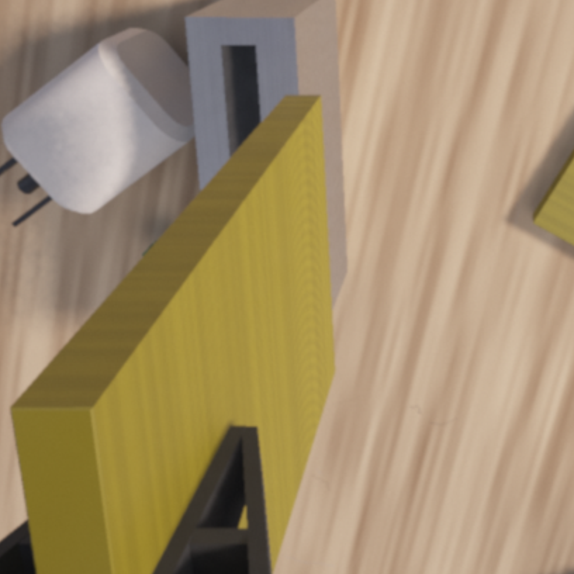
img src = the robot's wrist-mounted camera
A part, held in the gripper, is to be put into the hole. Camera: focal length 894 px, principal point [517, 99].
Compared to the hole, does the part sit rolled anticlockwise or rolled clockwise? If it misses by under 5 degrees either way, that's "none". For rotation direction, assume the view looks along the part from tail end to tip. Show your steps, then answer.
Across its tip, its midline runs from [294, 238] to [328, 238]
Matched to the hole, that would run from [294, 238] to [328, 238]
So it's rolled about 0°
Final answer: none
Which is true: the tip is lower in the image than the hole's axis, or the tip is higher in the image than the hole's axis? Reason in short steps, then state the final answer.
Tip at [311, 238], hole at [247, 172]
Gap along the axis ≈ 31.0 mm
Pushed straight in, it lands at [340, 183]
Its miss has a component of 11.6 px toward the bottom of the picture
Scale that way ≈ 4.19 px/mm
Offset = 11.6 / 4.19 = 2.8 mm
Final answer: lower
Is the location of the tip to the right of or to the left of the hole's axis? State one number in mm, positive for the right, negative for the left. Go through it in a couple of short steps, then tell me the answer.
Tip at [311, 238], hole at [247, 172]
Gap along the axis ≈ 31.0 mm
Pushed straight in, it lands at [340, 183]
Its miss has a component of 91.6 px to the right
Scale that way ≈ 4.44 px/mm
Offset = 91.6 / 4.44 = 20.6 mm
Final answer: 20.6
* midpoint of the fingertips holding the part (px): [204, 453]
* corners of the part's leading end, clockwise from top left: [285, 94], [321, 94], [335, 370], [302, 371]
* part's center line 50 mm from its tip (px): [241, 385]
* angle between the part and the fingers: 5 degrees
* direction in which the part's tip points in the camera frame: [-0.03, -0.26, 0.97]
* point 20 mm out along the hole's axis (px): [220, 205]
